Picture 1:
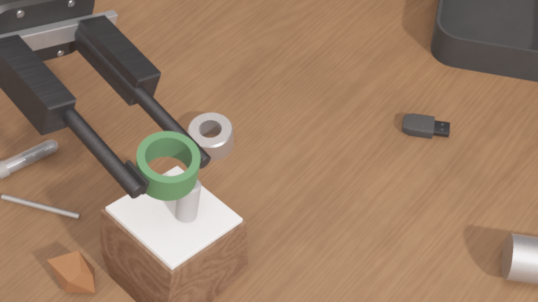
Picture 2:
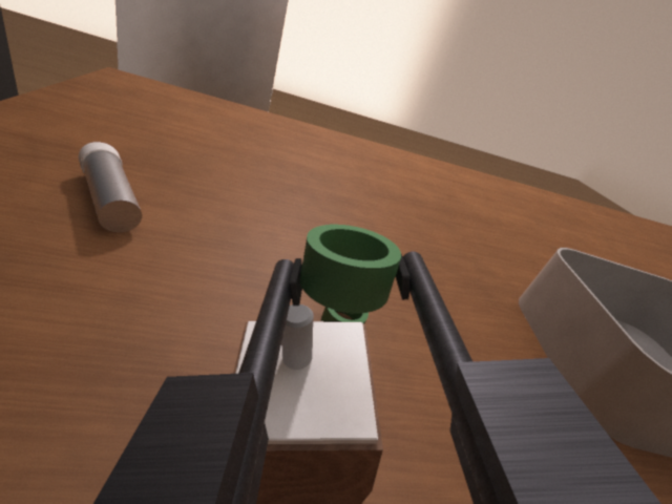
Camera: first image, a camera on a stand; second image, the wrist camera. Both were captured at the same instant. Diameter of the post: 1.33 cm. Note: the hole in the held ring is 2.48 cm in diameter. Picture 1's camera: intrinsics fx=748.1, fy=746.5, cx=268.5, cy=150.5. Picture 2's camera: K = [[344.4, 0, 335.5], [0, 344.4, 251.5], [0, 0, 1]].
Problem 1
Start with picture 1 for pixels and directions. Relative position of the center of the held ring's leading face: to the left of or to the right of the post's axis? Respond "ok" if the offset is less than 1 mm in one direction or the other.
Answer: Left
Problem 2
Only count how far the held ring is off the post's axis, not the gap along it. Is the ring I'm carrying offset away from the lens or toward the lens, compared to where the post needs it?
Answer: It's offset toward the lens.
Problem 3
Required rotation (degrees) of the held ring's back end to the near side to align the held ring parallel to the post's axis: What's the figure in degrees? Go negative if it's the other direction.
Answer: -11.3
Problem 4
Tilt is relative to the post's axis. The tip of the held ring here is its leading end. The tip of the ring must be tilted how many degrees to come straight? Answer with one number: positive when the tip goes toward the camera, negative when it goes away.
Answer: +11.3°
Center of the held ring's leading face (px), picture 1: [166, 175]
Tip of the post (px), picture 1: [190, 183]
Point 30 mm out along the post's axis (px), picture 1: [195, 144]
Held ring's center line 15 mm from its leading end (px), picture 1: [168, 159]
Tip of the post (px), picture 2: [296, 313]
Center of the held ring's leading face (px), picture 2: [344, 286]
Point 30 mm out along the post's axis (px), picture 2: [296, 251]
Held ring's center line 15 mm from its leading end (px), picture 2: [352, 250]
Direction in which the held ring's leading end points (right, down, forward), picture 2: [-0.18, 0.88, 0.43]
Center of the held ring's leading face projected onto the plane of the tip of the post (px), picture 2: [341, 316]
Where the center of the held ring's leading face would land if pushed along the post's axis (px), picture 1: [164, 195]
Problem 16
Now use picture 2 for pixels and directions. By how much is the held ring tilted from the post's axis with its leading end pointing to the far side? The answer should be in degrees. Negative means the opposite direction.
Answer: -8.4
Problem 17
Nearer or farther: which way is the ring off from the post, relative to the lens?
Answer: Nearer
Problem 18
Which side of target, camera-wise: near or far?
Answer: Near.
